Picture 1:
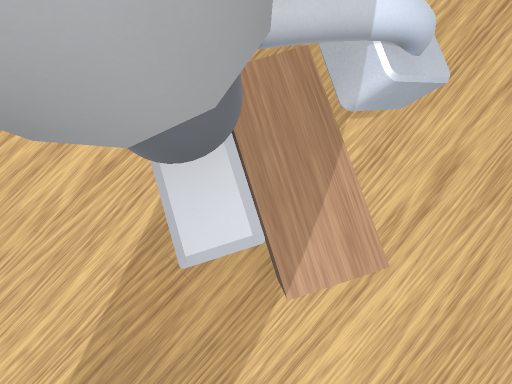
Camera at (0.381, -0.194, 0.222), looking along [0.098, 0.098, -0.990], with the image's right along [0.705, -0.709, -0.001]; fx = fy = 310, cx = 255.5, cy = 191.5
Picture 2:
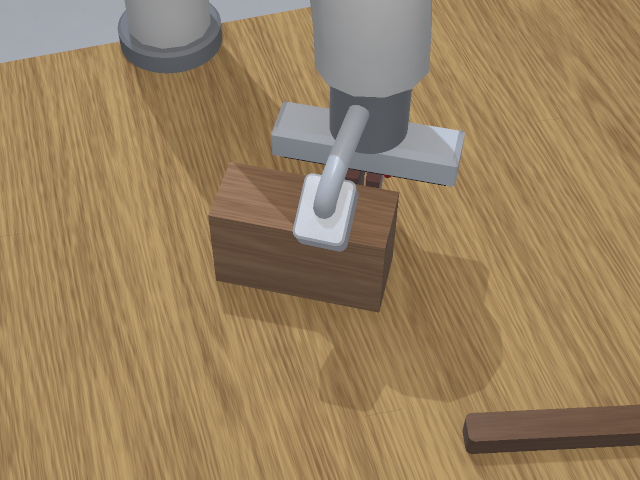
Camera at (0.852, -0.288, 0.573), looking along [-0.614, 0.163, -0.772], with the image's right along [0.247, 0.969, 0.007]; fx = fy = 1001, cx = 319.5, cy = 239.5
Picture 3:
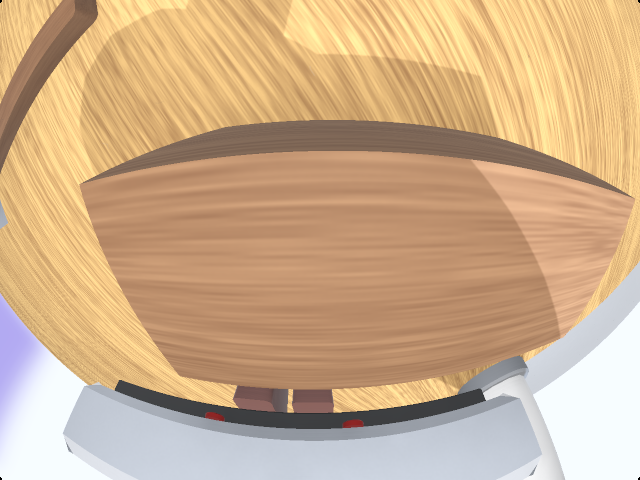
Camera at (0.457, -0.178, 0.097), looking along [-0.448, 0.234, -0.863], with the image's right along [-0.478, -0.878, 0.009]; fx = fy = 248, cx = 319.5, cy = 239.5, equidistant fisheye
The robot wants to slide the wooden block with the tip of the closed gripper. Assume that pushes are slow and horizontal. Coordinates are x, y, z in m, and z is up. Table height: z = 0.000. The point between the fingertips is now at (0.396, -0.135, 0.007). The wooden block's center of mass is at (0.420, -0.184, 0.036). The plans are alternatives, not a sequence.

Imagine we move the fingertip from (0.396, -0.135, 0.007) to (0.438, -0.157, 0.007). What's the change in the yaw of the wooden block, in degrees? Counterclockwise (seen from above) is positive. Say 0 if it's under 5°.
-35

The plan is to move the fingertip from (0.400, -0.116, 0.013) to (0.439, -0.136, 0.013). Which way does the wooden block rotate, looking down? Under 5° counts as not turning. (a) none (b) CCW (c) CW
c

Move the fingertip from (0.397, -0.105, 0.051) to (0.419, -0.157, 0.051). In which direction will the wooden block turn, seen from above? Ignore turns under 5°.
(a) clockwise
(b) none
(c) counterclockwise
a
